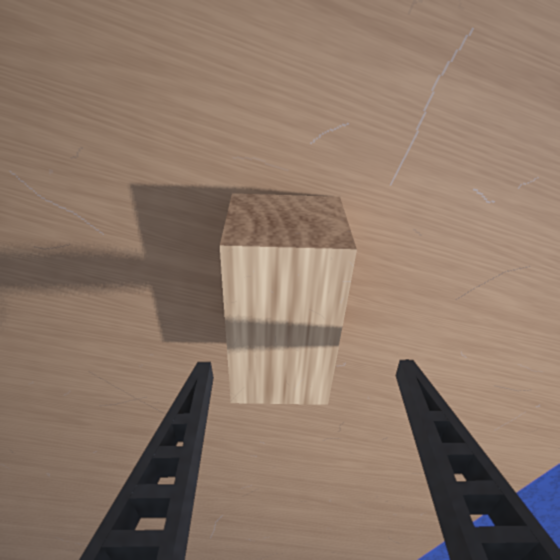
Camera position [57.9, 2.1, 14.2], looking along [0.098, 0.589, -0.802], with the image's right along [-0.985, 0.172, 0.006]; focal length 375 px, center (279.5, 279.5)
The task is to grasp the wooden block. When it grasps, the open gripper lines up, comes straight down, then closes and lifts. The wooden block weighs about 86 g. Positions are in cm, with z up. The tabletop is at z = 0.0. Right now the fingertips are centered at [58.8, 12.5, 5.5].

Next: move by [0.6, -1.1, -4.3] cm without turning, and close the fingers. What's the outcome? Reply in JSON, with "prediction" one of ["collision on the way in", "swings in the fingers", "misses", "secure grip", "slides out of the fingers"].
{"prediction": "secure grip"}
